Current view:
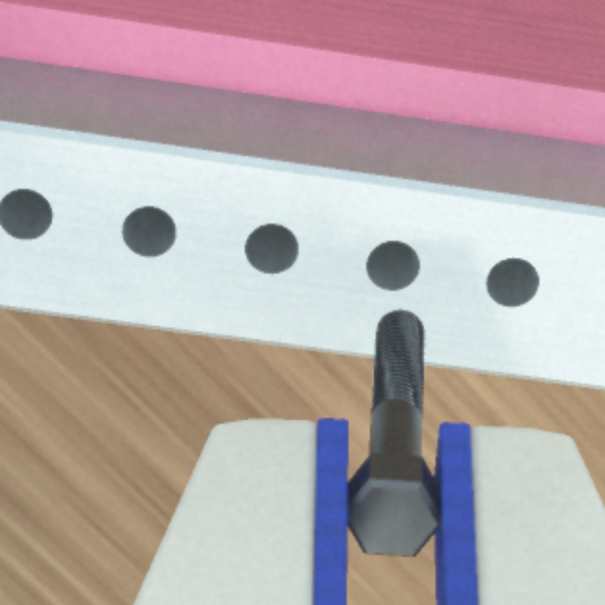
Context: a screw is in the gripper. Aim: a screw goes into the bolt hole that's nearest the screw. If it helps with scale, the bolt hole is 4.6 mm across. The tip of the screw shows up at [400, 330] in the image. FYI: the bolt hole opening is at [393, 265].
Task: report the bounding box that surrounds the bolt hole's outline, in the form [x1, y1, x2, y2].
[366, 240, 419, 290]
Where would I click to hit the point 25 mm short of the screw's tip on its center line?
[393, 497]
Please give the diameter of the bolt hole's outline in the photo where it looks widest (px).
54 px
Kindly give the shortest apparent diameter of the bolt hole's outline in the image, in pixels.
50 px
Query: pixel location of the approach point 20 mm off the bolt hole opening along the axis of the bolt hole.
[407, 362]
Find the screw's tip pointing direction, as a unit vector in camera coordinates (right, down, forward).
[0.03, -0.49, 0.87]
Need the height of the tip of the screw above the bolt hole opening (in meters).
0.012 m
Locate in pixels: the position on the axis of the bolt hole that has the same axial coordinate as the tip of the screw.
[401, 323]
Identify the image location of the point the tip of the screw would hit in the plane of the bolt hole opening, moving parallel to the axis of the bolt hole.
[392, 272]
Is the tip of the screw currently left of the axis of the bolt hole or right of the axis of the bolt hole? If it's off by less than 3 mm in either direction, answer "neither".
neither
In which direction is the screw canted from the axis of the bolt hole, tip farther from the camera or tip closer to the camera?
closer
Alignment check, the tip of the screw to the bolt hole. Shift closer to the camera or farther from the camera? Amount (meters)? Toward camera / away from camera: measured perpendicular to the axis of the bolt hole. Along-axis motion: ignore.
closer, 0.001 m
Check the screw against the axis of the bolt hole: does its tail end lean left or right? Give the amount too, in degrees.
left, 5°
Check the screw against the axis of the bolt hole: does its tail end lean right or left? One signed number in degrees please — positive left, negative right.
5
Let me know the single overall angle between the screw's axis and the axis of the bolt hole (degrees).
6°
